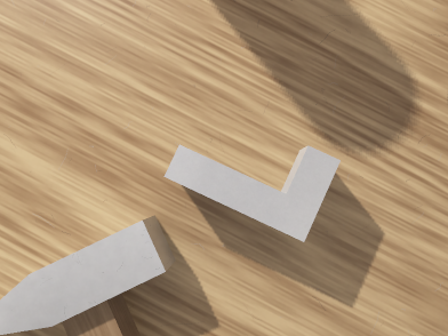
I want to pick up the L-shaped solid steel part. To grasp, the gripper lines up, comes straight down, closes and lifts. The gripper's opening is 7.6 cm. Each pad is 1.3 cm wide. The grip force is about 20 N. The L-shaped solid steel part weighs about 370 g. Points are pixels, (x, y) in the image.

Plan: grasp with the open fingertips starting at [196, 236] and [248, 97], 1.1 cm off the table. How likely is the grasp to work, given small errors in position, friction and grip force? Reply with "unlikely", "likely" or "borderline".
likely
